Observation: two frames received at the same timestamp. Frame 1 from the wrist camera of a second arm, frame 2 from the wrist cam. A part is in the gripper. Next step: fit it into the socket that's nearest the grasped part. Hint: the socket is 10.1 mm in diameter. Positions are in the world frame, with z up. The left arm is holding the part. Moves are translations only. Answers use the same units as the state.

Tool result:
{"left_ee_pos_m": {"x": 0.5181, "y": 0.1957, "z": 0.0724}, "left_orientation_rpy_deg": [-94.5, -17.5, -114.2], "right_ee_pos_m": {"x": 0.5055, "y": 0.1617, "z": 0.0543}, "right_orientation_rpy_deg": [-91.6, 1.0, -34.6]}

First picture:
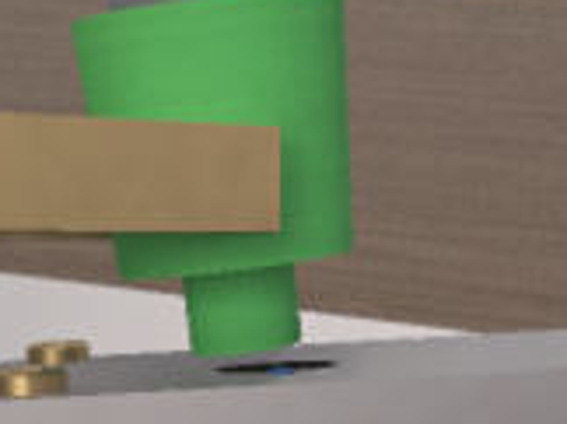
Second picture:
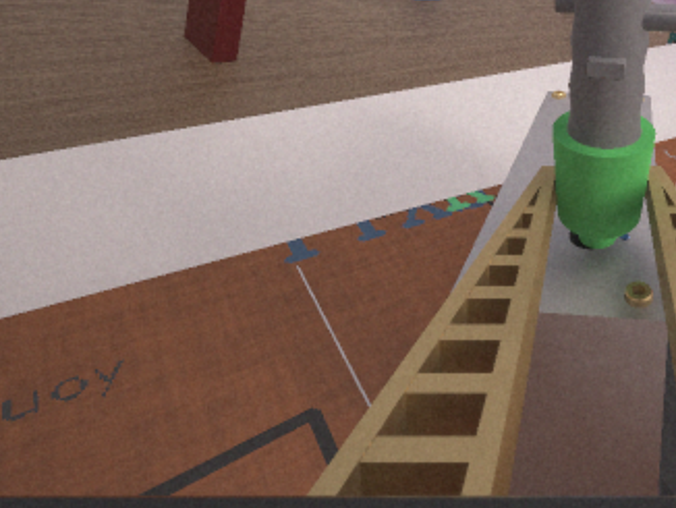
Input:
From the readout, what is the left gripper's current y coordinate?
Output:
0.1957 m
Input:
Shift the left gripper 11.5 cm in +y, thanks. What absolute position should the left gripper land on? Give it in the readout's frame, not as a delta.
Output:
{"x": 0.5181, "y": 0.3107, "z": 0.0724}
